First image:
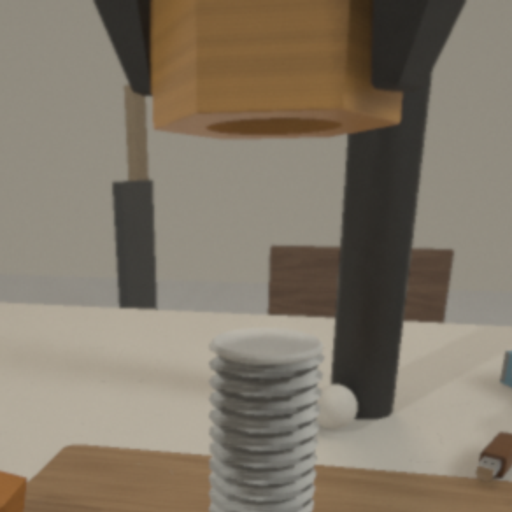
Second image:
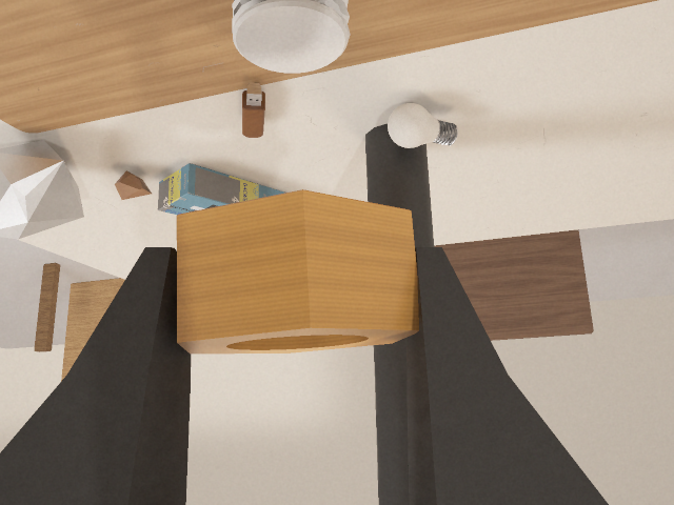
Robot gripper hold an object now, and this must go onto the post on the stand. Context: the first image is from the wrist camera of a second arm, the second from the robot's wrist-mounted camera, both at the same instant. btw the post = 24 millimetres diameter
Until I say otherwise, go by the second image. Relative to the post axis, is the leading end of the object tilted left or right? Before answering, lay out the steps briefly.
Leading end at (292, 230)
20 mm back along its center line: (297, 340)
If it were straight, that would be at (293, 340)
The difference has a component of 4.4 px right
At about 5.8 px/mm, that's 4.4 / 5.8 = 0.8 mm
Its tail end leans asin(0.8 / 20) = 2° that way, so its leading end points left
Final answer: Left
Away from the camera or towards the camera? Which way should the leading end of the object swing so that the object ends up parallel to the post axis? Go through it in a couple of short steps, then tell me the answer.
Leading end at (292, 230)
20 mm back along its center line: (297, 340)
If it were straight, that would be at (293, 340)
The difference has a component of 0.9 px away from the camera
At about 0.86 px/mm, that's 0.9 / 0.86 = 1.0 mm
Its tail end leans asin(1.0 / 20) = 3° that way, so its leading end points towards the camera
Final answer: Away
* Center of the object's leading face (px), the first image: (273, 127)
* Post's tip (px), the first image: (266, 340)
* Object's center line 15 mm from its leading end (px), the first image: (275, 32)
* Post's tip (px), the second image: (290, 42)
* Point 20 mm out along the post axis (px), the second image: (291, 132)
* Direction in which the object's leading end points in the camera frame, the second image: [-0.06, -0.97, 0.23]
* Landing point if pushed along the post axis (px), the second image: (290, 42)
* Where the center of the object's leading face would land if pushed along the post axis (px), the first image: (266, 340)
